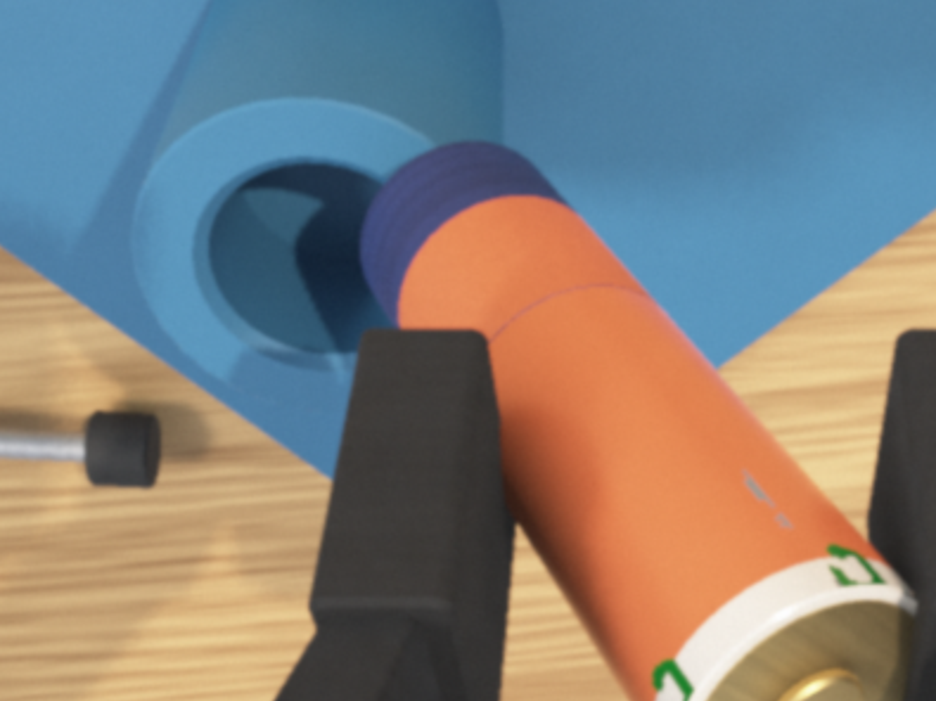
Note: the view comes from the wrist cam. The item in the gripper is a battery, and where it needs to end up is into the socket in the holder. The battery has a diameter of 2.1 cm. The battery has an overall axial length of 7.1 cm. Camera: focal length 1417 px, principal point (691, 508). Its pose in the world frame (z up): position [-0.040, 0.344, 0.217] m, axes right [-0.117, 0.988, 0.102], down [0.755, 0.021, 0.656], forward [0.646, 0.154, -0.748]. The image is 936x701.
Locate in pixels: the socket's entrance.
(322, 270)
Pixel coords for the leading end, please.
(459, 235)
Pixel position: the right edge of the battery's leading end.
(553, 234)
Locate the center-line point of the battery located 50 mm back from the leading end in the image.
(680, 531)
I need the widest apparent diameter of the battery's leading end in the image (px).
205 px
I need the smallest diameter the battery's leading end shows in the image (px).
174 px
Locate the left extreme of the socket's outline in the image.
(206, 254)
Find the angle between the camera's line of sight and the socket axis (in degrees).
32 degrees
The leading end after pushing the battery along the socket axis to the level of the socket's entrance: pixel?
(460, 217)
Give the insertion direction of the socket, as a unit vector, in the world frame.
[0.00, 0.00, -1.00]
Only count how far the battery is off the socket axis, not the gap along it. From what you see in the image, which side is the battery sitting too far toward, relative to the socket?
The right
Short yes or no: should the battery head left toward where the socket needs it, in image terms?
Yes
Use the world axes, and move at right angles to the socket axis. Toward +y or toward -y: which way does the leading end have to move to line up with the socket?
-y
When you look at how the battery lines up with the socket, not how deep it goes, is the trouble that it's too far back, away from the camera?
No
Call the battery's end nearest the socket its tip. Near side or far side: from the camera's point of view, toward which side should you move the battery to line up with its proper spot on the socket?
Far side
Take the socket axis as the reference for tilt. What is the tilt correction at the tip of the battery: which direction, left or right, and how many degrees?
Right, 21°
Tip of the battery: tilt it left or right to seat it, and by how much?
Right by 21°
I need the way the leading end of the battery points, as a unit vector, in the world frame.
[0.03, -0.36, -0.93]
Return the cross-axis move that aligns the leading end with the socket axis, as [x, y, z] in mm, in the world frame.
[7.1, -14.3, 0.0]
